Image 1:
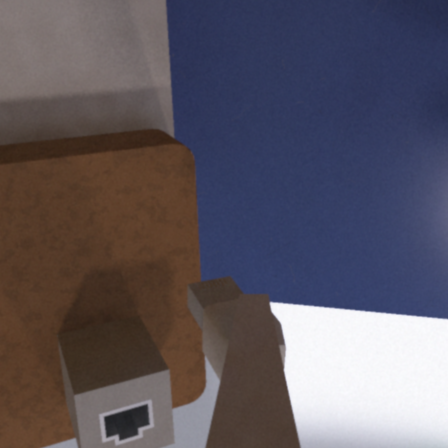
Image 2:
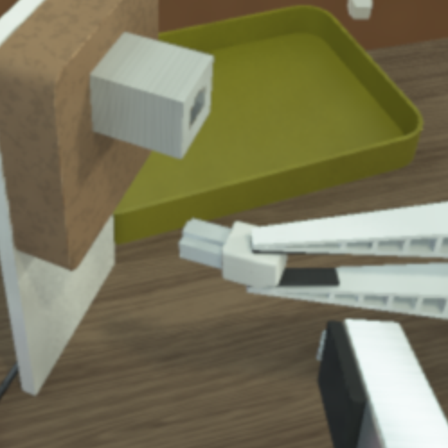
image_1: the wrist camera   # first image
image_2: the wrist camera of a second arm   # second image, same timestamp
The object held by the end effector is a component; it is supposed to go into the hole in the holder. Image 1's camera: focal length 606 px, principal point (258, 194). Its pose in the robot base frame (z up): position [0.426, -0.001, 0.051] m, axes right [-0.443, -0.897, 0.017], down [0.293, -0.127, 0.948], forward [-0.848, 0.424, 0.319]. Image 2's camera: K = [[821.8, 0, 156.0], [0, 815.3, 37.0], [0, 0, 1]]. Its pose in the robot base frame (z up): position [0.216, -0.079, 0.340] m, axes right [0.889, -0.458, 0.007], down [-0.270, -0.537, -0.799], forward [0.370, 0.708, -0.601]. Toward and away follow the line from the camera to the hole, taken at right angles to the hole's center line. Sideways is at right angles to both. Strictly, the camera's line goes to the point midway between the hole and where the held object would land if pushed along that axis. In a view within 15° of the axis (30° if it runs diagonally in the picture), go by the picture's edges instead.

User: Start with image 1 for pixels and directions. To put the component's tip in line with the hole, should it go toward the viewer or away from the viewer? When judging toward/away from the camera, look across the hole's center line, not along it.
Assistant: away

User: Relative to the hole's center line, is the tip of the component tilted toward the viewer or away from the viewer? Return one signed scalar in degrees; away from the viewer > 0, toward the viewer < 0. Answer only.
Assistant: -6

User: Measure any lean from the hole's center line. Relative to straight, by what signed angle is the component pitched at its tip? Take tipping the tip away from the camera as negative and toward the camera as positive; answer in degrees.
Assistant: +6°
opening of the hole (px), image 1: (127, 420)
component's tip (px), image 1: (208, 290)
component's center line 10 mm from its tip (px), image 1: (223, 311)
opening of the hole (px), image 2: (197, 107)
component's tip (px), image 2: (186, 237)
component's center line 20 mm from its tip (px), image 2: (243, 253)
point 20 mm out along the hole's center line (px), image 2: (255, 124)
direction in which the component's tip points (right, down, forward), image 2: [-0.91, -0.16, 0.38]
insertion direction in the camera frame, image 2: [-0.91, -0.25, 0.32]
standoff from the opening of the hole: 6.5 mm
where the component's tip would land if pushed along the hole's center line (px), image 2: (168, 231)
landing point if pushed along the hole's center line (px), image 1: (200, 280)
